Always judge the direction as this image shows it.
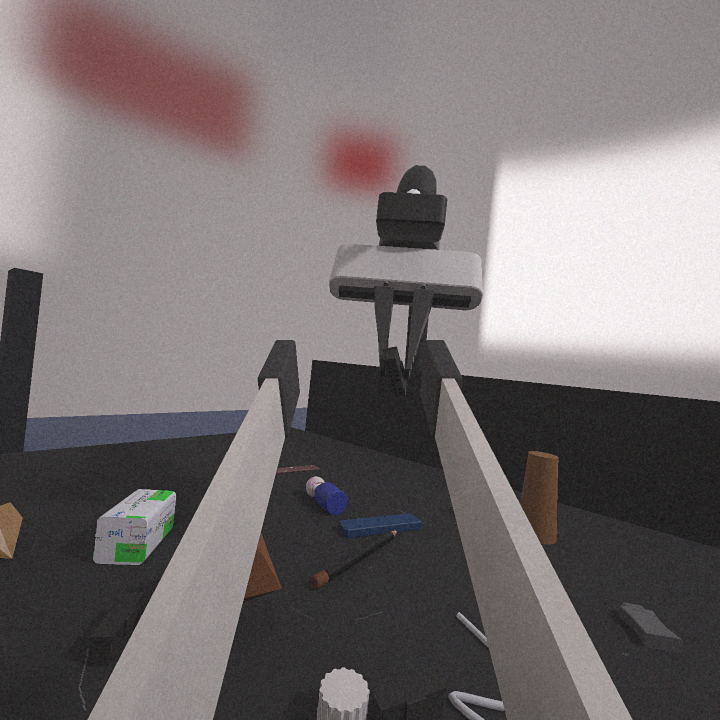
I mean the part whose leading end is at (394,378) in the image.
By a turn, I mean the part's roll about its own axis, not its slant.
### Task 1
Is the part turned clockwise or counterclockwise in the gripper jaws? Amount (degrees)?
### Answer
18 degrees counterclockwise
